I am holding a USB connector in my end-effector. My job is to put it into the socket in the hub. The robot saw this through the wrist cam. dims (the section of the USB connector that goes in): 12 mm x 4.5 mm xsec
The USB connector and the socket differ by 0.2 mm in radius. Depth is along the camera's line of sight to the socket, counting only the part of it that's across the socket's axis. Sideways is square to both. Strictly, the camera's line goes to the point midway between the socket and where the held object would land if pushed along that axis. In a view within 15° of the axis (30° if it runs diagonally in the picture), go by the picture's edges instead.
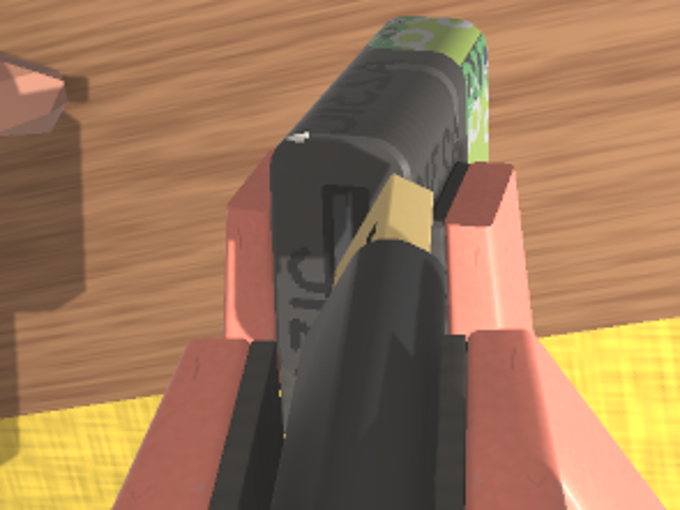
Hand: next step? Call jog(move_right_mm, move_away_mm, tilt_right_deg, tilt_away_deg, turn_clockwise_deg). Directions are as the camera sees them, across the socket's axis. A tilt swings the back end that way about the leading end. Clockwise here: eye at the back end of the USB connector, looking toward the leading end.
jog(-2.4, 6.2, -14, -1, -30)
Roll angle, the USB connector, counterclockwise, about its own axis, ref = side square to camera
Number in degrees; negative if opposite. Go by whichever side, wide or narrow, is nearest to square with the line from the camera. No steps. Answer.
-21.0
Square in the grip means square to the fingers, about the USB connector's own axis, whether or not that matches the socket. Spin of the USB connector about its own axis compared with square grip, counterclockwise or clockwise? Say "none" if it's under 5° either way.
clockwise
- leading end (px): [384, 230]
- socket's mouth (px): [347, 244]
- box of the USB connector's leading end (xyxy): [335, 171, 434, 288]
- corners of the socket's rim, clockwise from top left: [321, 184], [369, 187], [372, 304], [325, 300]
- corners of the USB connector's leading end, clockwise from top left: [392, 171], [434, 191], [377, 288], [335, 269]
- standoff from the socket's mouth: 5 mm
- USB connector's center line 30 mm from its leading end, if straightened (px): [273, 420]
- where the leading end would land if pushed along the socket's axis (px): [397, 209]
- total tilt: 13.6°
